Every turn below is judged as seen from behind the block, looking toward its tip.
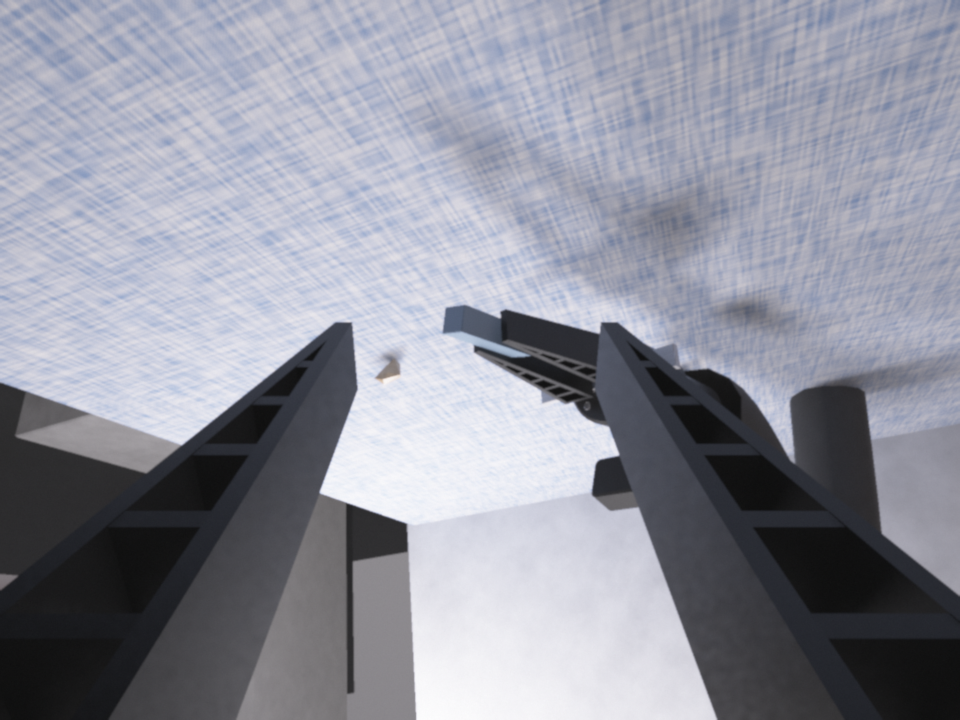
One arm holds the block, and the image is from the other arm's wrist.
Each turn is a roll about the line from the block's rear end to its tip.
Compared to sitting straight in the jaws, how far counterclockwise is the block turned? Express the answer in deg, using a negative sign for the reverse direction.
13

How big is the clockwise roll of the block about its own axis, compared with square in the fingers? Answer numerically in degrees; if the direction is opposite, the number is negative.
-13

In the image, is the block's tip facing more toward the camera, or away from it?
toward
